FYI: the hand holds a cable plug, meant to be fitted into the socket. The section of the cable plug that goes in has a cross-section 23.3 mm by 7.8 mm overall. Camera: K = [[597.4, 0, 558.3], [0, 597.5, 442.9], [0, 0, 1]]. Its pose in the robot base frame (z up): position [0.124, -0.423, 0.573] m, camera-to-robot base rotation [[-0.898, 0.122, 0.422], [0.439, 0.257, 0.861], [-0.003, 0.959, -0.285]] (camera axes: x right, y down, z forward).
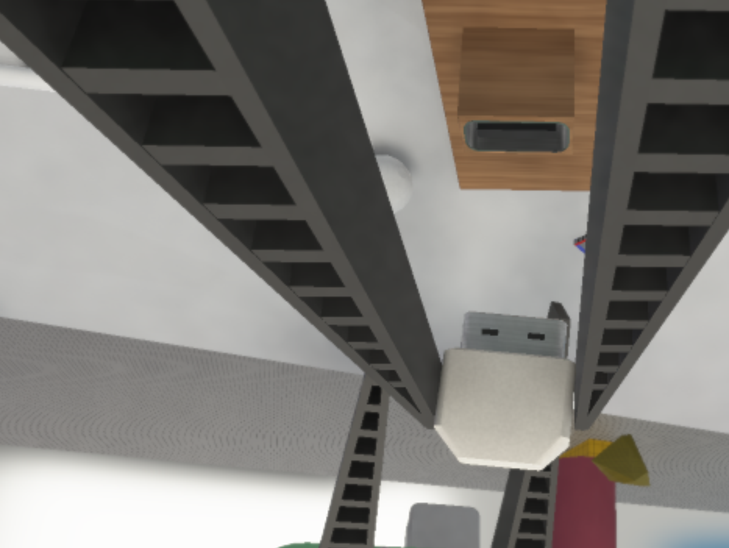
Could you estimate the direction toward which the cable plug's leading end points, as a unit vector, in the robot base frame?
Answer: [-0.12, -0.04, -0.99]
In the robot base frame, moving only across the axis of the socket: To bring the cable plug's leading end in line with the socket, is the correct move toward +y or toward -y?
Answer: -y
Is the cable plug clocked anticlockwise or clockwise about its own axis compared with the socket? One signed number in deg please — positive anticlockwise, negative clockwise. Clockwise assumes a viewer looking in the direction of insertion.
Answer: 0
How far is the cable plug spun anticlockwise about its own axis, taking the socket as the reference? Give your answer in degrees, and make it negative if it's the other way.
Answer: 0
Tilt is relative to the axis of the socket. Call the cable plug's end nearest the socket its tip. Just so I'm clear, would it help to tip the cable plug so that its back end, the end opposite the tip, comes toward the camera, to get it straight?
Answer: Yes
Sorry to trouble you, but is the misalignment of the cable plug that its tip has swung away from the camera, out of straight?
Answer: No
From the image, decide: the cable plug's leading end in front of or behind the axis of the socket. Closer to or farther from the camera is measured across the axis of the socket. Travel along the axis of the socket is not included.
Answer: behind
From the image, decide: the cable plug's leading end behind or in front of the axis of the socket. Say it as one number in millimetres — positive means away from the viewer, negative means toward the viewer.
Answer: 8.2
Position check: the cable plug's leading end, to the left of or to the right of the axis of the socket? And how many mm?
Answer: right, 1.0 mm
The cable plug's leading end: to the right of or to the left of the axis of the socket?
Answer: right
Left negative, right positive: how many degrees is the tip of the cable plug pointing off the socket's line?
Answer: 5°
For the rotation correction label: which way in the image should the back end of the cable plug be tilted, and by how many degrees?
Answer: Right, 5°
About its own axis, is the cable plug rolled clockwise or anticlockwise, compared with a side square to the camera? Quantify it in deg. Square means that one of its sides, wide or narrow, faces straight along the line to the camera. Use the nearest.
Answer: anticlockwise, 6°
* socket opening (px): [517, 136]
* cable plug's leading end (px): [516, 321]
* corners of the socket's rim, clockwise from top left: [464, 121], [568, 123], [567, 151], [468, 149]
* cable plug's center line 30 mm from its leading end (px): [501, 450]
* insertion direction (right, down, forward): [0.00, -0.96, 0.28]
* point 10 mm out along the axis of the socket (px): [516, 171]
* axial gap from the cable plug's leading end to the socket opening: 44.2 mm
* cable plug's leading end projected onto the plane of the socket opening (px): [520, 162]
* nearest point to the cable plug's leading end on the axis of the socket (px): [512, 303]
